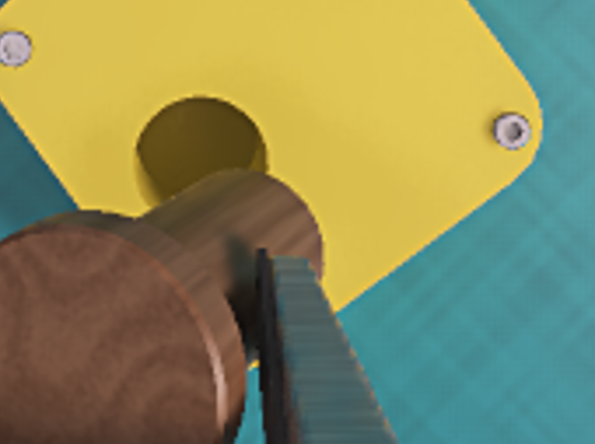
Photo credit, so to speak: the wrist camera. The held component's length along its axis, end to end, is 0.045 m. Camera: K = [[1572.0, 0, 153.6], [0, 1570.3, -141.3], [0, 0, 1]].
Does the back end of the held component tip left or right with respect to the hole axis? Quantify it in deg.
left, 21°
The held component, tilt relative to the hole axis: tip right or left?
right
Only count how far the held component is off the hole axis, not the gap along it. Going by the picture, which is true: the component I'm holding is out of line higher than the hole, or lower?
lower
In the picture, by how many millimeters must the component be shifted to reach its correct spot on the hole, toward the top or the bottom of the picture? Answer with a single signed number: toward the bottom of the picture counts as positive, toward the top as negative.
-2 mm
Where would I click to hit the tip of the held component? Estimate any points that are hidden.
(247, 248)
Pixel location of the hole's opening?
(200, 164)
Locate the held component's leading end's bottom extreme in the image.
(248, 321)
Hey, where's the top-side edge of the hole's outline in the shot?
(200, 96)
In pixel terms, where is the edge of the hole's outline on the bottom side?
(200, 231)
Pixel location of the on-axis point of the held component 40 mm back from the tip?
(97, 366)
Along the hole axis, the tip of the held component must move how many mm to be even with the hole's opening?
Unclear from nearly end-on: about 21 to 42 mm. A look from the side would settle it.
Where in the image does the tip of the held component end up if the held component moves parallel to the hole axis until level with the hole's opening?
(230, 180)
